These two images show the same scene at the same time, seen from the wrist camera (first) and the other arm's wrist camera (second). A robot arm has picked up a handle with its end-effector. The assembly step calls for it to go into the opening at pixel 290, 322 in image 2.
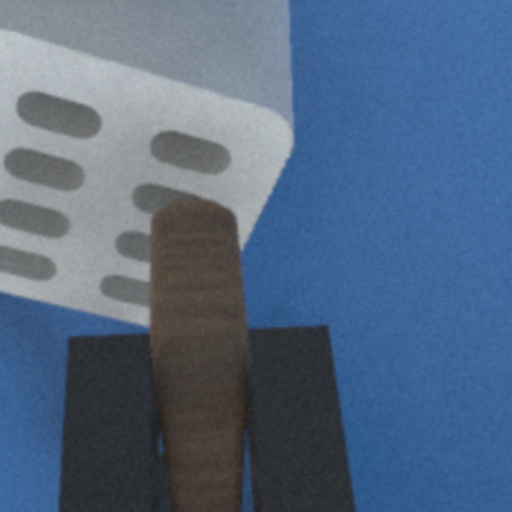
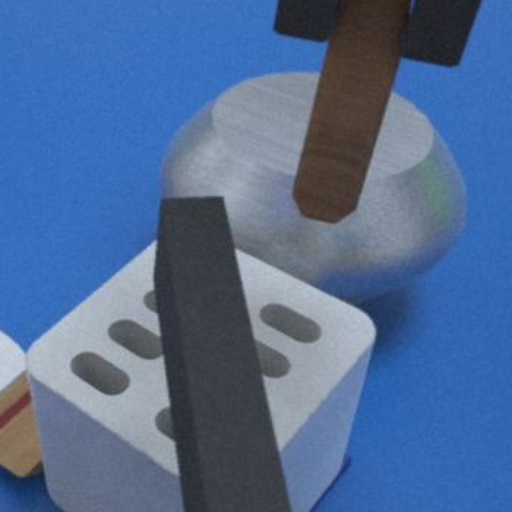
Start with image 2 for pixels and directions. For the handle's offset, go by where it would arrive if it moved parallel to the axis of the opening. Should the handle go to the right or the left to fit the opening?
It should go to the left.

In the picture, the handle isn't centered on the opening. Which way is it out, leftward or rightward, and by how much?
Rightward, 2.5 mm

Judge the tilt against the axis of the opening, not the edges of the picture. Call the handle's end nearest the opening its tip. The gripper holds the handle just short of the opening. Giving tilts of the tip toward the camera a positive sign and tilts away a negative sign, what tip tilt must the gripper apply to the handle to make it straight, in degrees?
-9.5°

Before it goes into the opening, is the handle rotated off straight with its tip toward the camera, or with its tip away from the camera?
It's rotated with its tip toward the camera.

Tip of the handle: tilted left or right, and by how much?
Left by 4.7°

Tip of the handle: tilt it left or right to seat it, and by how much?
Right by 4.7°

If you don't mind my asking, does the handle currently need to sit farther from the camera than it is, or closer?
closer

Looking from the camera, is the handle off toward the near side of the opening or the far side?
Far side

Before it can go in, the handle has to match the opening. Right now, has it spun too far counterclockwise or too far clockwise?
counterclockwise

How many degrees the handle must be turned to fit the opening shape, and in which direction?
19.9° clockwise

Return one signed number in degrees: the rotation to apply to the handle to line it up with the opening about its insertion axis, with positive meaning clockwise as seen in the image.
19.9
